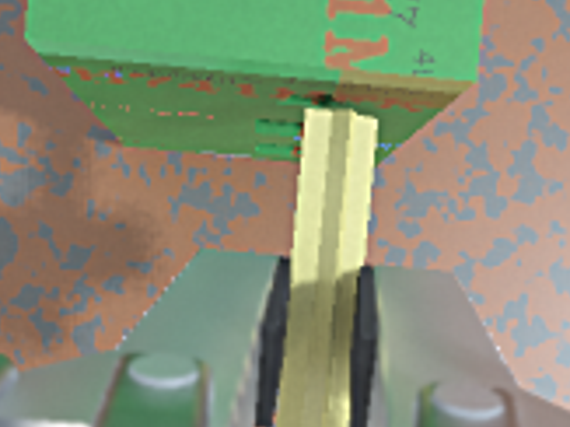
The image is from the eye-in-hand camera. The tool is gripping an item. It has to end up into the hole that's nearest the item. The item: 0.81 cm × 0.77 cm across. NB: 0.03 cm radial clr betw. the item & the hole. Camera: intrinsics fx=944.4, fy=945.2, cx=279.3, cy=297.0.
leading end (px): (338, 115)
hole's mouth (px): (312, 101)
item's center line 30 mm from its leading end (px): (312, 391)
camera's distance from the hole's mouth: 11.0 cm
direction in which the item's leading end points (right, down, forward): [0.09, -1.00, -0.01]
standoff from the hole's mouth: 2.2 mm
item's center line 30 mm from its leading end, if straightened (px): (314, 391)
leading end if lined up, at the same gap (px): (310, 121)
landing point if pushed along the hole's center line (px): (340, 95)
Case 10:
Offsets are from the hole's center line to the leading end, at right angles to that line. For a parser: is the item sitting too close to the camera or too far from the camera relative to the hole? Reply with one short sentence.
It is too close to the camera.
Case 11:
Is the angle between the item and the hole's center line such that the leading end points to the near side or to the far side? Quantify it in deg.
0°
